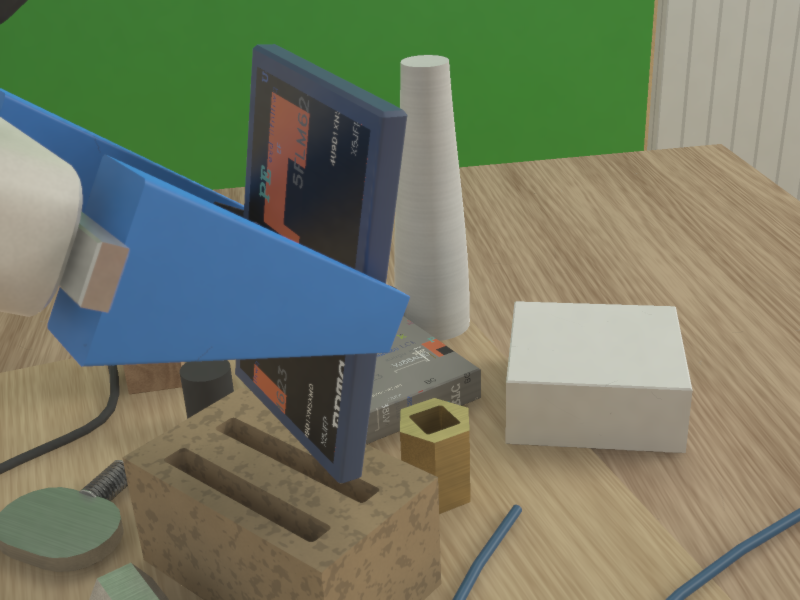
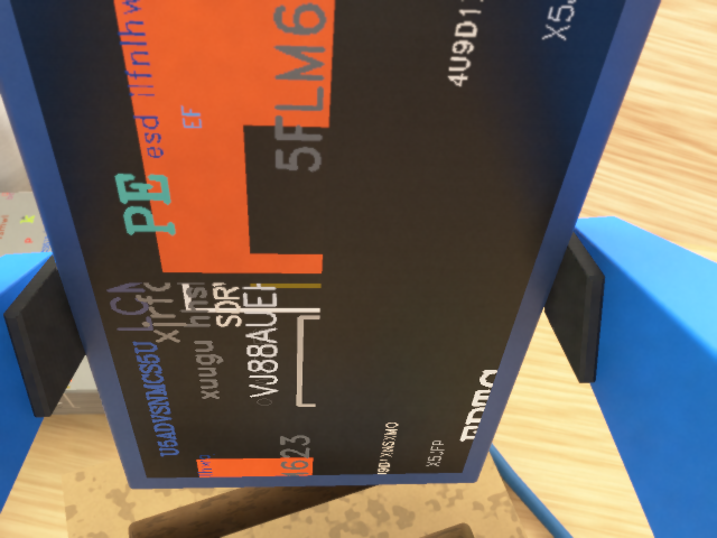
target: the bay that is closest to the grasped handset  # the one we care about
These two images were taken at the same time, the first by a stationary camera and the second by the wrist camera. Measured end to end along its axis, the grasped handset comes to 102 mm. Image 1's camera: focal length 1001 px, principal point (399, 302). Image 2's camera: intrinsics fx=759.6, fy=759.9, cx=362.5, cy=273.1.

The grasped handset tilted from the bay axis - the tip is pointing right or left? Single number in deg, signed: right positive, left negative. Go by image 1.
-9
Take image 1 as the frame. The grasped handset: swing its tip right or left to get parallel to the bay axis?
Right
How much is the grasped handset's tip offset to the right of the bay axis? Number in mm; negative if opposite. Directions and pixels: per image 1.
1.3
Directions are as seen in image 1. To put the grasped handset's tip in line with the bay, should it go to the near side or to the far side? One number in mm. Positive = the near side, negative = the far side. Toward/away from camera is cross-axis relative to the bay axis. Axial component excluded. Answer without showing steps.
-4.3
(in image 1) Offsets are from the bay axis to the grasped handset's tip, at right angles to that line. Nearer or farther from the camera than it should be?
nearer
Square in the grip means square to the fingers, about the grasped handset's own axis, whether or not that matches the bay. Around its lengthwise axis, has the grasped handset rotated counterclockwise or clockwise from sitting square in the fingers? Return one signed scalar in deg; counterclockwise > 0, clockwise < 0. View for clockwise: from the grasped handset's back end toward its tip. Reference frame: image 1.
1
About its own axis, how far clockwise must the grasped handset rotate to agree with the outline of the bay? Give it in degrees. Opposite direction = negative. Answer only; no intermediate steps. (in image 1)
-16
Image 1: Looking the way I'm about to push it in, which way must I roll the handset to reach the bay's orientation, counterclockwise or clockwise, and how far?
Counterclockwise, 16°.
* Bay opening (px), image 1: (293, 457)
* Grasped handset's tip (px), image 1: (293, 424)
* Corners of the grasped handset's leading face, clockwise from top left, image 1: (238, 376), (253, 372), (357, 478), (340, 484)
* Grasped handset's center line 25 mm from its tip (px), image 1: (300, 349)
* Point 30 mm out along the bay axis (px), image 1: (283, 371)
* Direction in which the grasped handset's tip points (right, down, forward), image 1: [-0.12, 0.89, 0.44]
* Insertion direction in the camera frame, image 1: [0.04, 0.89, 0.46]
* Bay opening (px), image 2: (289, 493)
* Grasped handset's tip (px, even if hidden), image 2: (306, 469)
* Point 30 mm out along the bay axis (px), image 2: (274, 433)
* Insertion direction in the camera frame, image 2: [0.00, 0.56, 0.83]
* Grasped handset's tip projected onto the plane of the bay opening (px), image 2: (311, 495)
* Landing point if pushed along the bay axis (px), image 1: (298, 465)
